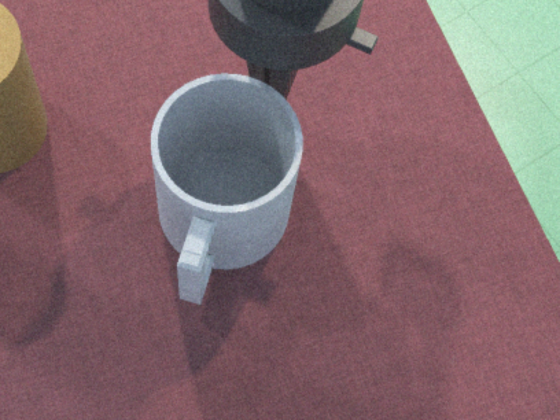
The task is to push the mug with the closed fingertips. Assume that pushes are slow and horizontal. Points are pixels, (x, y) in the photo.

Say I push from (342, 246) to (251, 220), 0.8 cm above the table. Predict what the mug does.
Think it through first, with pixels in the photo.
In the photo, it goes mostly left.
The center of mass is at (221, 190). Projected to the push's height, it's at (221, 211).
The push's line passes through the center of mass.
Pushing left, through the center of mass, slides it with almost no turn.
Answer: It slides along with almost no turn.
